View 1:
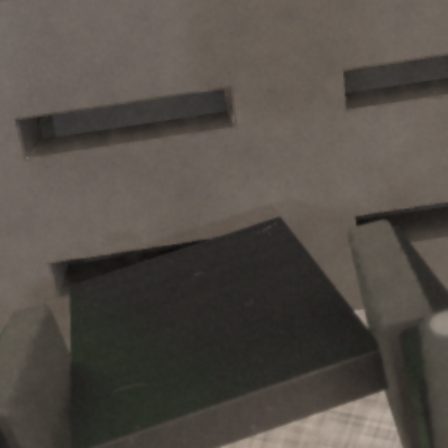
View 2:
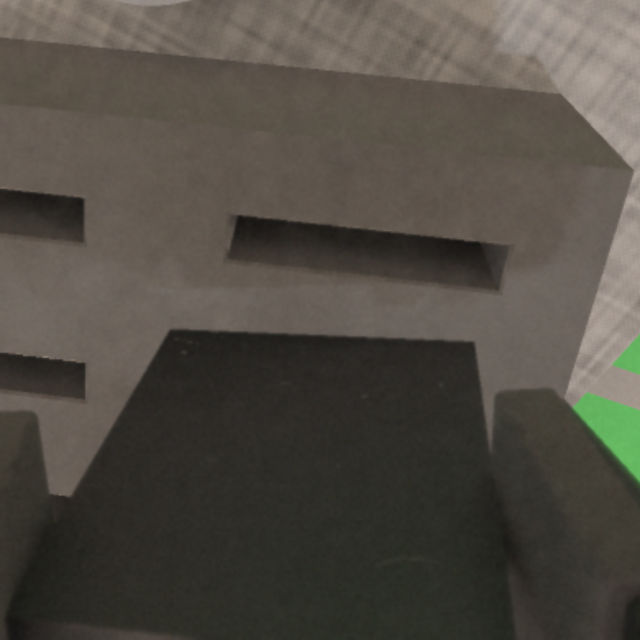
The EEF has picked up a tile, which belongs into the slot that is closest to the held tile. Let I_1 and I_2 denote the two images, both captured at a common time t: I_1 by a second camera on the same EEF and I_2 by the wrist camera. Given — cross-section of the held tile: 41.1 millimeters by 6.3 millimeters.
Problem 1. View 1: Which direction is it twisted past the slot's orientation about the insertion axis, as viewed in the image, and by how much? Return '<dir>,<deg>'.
counterclockwise,8
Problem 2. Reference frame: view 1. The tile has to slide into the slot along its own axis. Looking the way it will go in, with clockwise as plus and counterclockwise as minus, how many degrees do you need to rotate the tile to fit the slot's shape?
+8°
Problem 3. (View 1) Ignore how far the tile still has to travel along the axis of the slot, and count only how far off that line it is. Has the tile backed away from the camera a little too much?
No
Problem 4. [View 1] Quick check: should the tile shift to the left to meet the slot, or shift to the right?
It should shift to the left.
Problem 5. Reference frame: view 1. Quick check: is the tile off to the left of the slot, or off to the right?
It's off to the right.
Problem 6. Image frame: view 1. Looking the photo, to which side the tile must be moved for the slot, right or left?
Left
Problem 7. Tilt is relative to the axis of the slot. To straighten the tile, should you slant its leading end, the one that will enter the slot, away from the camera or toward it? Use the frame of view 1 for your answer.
away
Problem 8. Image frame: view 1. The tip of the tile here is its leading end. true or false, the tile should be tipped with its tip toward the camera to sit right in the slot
false
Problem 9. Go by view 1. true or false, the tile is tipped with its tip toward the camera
true
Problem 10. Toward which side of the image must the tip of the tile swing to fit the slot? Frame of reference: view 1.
Right
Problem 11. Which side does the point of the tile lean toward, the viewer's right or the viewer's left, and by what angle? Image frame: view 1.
The viewer's left, 6°
